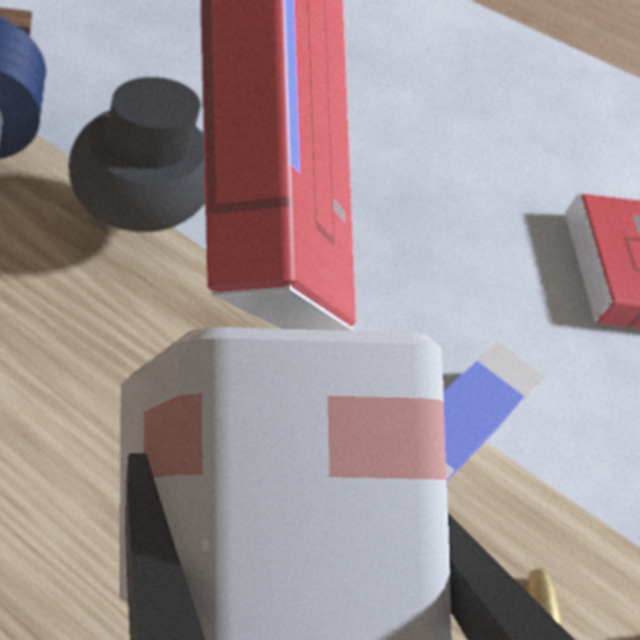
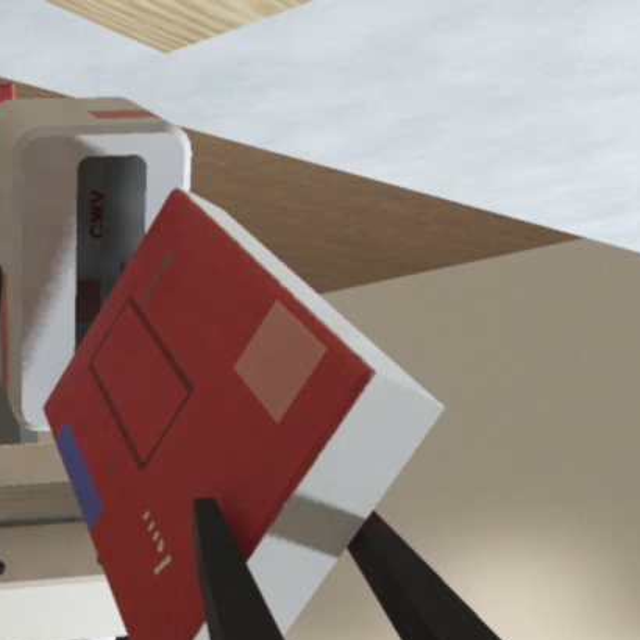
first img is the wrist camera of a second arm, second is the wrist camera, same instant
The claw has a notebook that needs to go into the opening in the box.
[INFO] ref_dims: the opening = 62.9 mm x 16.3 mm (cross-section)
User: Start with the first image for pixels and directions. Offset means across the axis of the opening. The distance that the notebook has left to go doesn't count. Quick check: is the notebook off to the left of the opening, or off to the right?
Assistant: It's off to the right.

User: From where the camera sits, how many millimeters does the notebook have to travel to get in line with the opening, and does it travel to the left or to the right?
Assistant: 4.2 mm, to the left

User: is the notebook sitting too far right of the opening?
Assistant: yes

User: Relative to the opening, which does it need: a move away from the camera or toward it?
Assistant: away

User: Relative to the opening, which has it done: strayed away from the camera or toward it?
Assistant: toward

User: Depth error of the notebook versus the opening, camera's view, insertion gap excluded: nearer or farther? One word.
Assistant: nearer

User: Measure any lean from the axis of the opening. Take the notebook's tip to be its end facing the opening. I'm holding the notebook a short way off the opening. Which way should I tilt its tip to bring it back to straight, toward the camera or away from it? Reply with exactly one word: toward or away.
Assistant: toward

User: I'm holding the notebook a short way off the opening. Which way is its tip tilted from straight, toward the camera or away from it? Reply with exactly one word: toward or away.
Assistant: away

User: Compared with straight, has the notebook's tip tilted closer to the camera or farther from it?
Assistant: Farther from the camera.
